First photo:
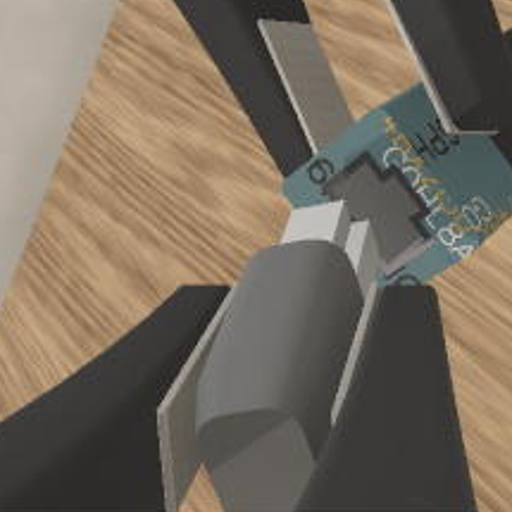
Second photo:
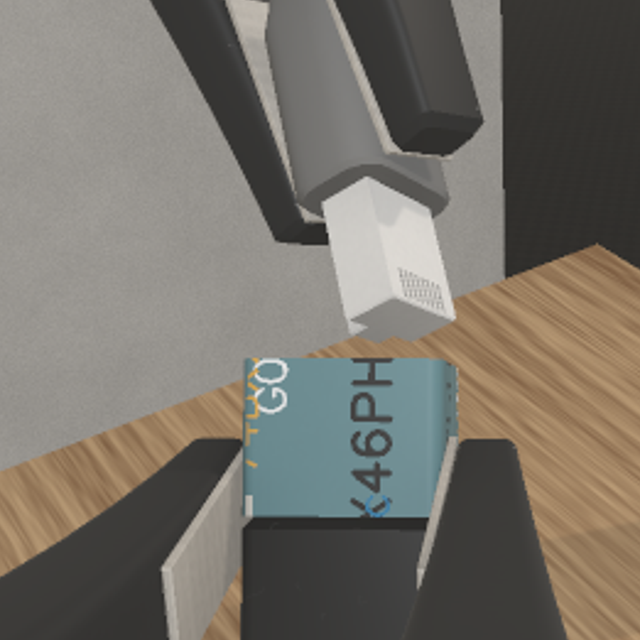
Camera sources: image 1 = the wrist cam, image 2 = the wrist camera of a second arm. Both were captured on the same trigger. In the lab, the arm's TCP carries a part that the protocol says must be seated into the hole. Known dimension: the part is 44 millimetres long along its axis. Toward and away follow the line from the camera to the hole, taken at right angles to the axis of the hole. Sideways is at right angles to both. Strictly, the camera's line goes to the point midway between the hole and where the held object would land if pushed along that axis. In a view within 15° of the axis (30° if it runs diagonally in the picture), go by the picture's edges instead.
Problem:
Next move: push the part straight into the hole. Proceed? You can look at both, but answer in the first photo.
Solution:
No. Tilt the part's rear end 18° toward the top of the picture and 15° to the far side, pivoting on its tip. Twist it 29° counterclockwise, as seen from its rear end. Move the part 4.9 mm to the near side. Then guide it straight in.
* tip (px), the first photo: (331, 244)
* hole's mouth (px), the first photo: (377, 213)
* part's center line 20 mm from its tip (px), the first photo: (306, 333)
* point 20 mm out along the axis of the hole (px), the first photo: (289, 279)
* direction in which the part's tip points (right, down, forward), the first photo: [0.02, -0.46, 0.89]
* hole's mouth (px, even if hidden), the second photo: (358, 364)
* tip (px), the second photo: (402, 320)
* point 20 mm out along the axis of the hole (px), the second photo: (359, 183)
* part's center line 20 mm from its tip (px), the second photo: (368, 166)
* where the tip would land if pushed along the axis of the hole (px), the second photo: (402, 363)
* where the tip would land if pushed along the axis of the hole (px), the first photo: (351, 230)

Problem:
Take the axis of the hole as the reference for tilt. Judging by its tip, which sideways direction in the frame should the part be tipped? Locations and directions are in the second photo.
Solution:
Left

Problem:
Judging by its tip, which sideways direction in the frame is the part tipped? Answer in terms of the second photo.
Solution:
Right
